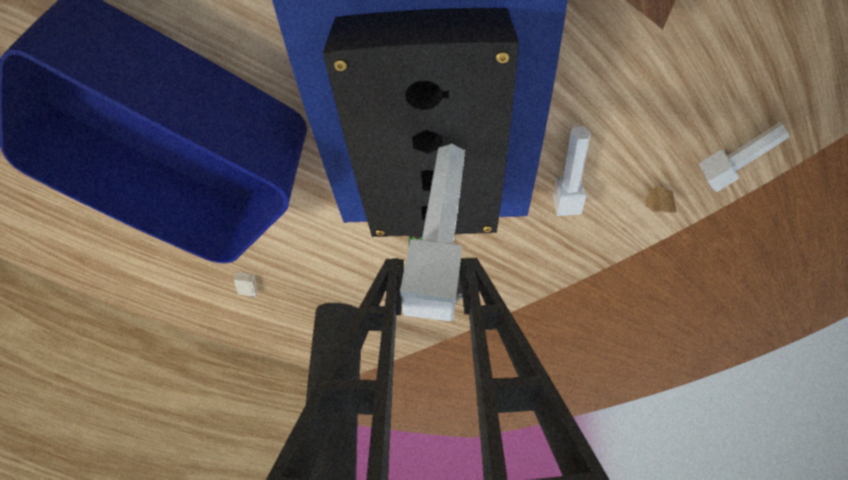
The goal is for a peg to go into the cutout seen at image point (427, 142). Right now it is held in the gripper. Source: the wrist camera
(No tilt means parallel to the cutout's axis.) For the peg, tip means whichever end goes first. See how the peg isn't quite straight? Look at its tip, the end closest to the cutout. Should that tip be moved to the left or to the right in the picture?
Left

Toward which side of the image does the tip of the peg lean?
Right

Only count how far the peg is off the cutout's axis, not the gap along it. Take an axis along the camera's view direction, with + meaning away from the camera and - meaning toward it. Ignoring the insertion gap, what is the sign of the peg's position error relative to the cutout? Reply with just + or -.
+

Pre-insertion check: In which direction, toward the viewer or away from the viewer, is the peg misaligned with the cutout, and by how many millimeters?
Away from the viewer, 3.1 mm

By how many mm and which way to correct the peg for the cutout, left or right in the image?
9.5 mm left

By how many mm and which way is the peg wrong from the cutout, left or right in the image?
9.5 mm right
